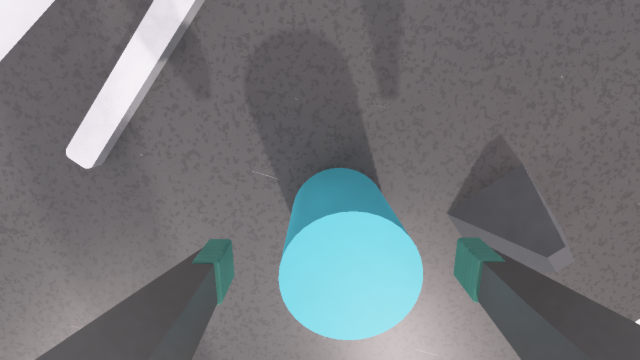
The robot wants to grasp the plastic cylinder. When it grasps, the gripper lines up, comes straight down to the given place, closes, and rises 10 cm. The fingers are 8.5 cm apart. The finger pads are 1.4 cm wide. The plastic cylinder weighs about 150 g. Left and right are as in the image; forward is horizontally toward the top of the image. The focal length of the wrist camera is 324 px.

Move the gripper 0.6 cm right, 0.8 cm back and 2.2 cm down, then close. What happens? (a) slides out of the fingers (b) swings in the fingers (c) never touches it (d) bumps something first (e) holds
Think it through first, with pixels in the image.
Open fingertips: (261, 250) and (446, 249)
Their height above the table: 4.4 cm
Way in: clear.
The fingers overlap it by 2.7 cm from their tips.
Width at the pads: 5.3 cm
Once gripped, the pads press on it head-on.
Weight: about 150 g
Center of mass: (343, 238), 0.1 cm horizontally from the middle of where it's gripped
The pads can hold that.
Answer: e

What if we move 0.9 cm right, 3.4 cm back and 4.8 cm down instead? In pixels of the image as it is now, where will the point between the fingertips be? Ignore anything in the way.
(352, 270)

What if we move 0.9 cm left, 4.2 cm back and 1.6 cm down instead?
(320, 321)

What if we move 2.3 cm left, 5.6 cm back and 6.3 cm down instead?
(297, 289)

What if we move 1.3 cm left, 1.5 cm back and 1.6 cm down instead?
(311, 270)

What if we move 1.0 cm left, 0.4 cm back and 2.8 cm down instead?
(317, 236)

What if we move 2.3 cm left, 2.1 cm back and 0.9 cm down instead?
(288, 291)

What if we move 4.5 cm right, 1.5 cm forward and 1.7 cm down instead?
(447, 206)
